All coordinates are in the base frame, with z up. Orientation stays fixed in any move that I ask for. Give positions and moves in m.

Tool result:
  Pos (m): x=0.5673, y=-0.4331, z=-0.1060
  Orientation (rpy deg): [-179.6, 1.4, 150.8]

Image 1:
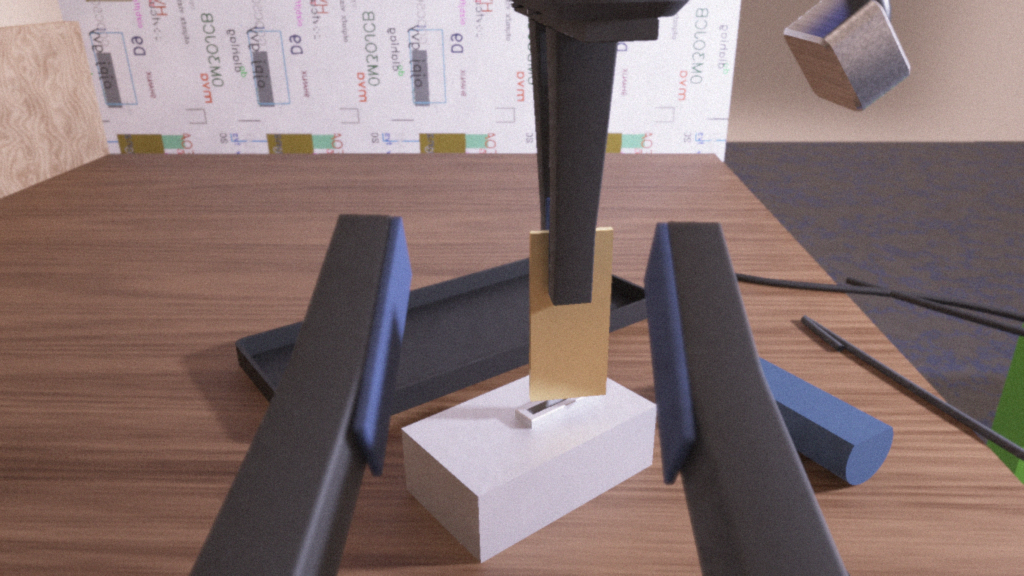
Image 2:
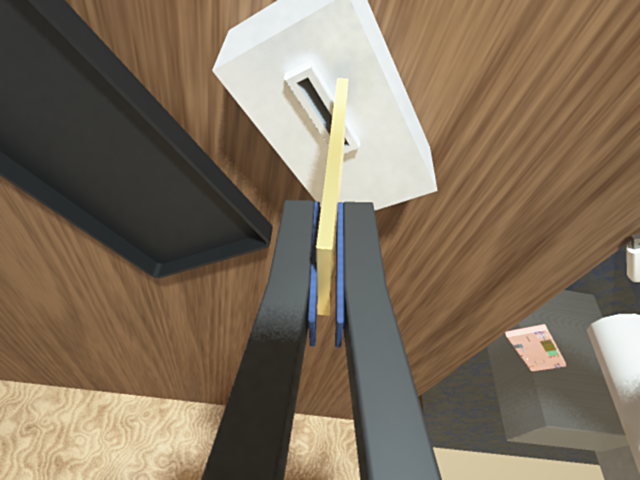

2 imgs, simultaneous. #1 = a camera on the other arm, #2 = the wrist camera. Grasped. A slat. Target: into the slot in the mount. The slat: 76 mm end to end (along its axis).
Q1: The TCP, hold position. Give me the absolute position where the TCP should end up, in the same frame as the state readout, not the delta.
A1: x=0.5673, y=-0.4331, z=-0.1060

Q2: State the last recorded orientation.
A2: [-179.6, 1.4, 150.8]

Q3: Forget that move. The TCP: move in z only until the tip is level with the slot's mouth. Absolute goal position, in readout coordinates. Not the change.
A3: x=0.5673, y=-0.4331, z=-0.1107
